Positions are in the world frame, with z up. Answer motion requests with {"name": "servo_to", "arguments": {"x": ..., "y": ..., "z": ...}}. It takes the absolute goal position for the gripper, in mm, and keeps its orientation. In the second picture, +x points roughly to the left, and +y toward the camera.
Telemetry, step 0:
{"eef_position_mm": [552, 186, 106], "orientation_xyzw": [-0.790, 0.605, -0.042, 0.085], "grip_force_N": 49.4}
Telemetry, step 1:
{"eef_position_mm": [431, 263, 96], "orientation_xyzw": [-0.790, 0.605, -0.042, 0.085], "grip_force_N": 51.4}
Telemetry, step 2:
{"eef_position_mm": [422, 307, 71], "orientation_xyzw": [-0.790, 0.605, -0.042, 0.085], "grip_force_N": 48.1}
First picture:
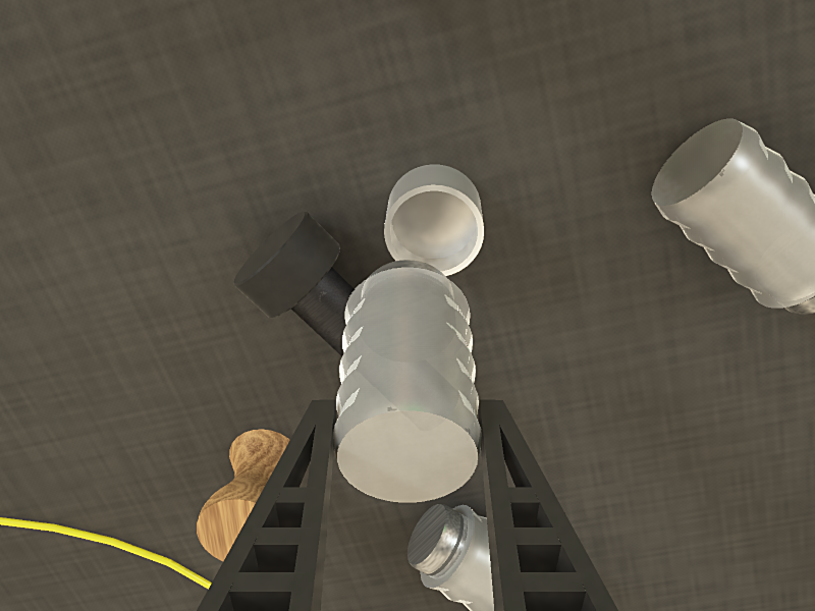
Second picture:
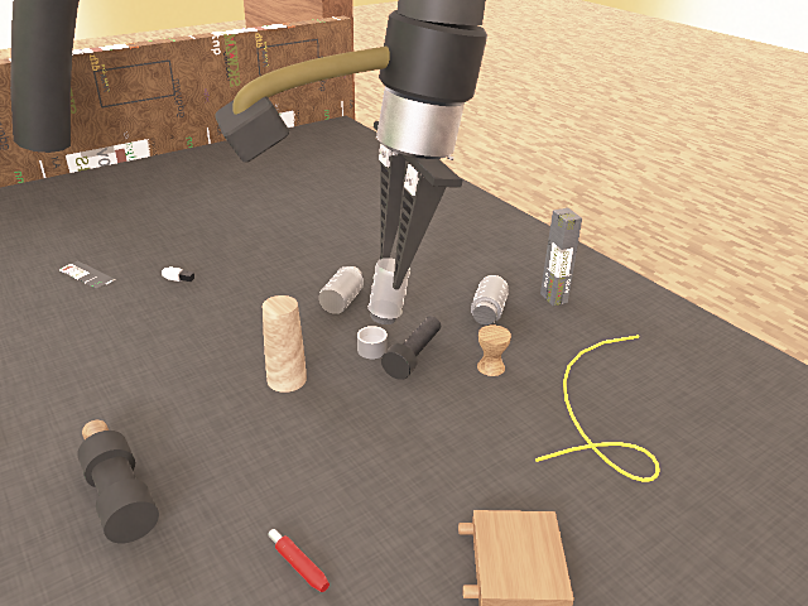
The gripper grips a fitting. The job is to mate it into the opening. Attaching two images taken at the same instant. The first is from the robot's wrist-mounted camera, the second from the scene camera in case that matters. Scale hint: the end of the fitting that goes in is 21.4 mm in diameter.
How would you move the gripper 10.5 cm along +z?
{"name": "servo_to", "arguments": {"x": 422, "y": 307, "z": 176}}
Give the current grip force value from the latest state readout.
48.1 N
